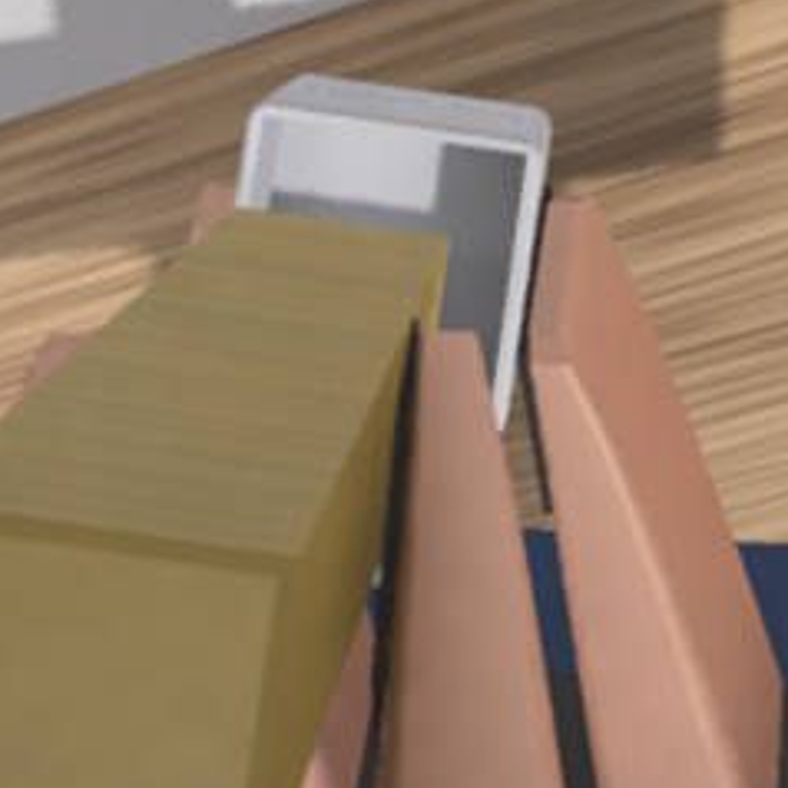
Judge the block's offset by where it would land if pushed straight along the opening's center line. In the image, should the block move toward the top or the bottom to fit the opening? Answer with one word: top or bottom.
top

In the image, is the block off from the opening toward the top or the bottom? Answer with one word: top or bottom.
bottom

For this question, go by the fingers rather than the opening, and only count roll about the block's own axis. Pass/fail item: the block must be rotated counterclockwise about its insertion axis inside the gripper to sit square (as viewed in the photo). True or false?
True

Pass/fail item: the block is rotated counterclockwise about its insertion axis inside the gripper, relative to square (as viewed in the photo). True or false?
False

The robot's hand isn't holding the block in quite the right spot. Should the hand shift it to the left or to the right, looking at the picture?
It should shift it to the right.

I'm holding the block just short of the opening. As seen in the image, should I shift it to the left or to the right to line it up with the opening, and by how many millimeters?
To the right, 1.5 mm

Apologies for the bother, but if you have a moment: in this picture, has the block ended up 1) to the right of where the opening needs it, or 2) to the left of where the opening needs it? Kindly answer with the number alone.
2
